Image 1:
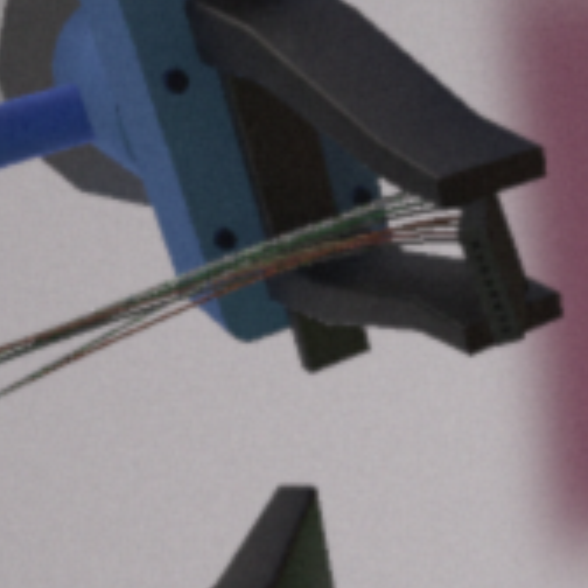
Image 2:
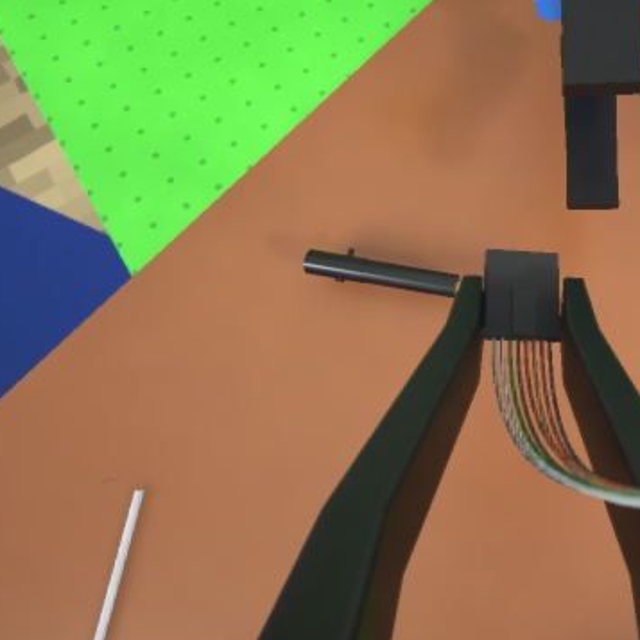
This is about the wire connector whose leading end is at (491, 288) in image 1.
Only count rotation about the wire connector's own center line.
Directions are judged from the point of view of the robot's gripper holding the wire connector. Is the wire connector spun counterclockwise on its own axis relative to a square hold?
no
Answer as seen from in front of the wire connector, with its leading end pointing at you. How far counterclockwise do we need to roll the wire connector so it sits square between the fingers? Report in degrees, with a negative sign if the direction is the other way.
-10
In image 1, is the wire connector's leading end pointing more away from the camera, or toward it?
toward
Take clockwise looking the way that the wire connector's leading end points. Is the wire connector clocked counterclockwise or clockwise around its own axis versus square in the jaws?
clockwise
